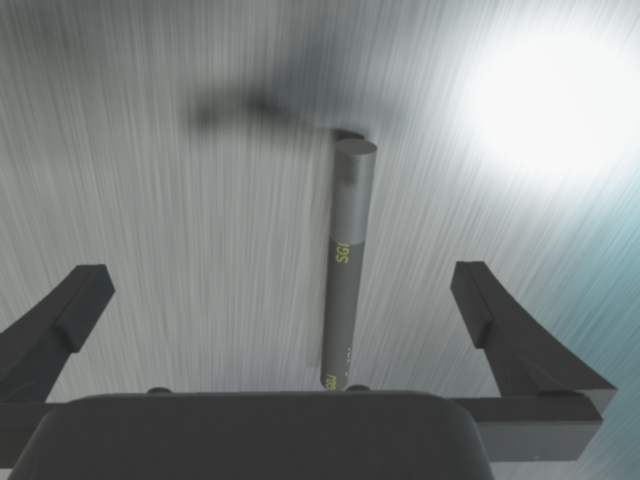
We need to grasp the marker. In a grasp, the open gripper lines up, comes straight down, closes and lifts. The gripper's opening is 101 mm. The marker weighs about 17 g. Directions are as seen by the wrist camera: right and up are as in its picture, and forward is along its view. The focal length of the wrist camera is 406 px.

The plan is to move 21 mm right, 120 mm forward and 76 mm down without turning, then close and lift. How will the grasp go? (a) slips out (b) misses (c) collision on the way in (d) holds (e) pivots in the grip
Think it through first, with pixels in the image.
Open fingertips: [251, 386] and [421, 384]
Their height above the table: 5 mm
Way in: clear.
Between the pads: nothing. They close 4 mm to the side of it.
Answer: b

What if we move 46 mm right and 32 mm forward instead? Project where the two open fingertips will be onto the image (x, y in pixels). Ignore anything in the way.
[279, 269] and [547, 266]

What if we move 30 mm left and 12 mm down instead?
[10, 317] and [352, 314]

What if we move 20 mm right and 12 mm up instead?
[180, 237] and [520, 234]

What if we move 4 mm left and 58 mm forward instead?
[171, 265] and [401, 263]

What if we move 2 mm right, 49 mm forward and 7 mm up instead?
[175, 250] and [417, 248]

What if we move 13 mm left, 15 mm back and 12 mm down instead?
[29, 328] and [420, 324]
